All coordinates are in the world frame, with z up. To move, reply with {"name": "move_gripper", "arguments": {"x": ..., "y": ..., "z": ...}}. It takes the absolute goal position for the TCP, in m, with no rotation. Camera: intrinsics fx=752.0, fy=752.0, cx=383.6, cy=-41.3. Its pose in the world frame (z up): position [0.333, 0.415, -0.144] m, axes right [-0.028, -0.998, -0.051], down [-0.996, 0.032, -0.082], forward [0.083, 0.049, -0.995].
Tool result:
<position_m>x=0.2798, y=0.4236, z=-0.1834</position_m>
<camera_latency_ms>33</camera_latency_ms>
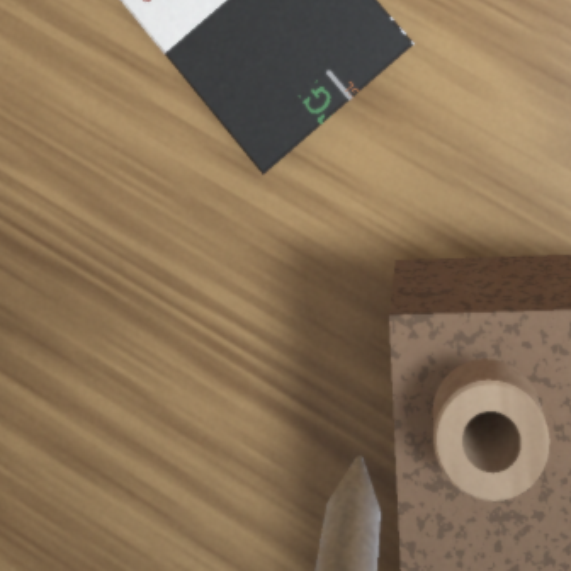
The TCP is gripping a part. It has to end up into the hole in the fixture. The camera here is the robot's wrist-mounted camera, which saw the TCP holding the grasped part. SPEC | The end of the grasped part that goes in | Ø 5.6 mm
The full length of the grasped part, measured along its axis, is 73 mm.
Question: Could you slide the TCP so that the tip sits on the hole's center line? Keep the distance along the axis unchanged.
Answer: {"name": "move_gripper", "arguments": {"x": 0.2759, "y": 0.4080, "z": -0.1834}}
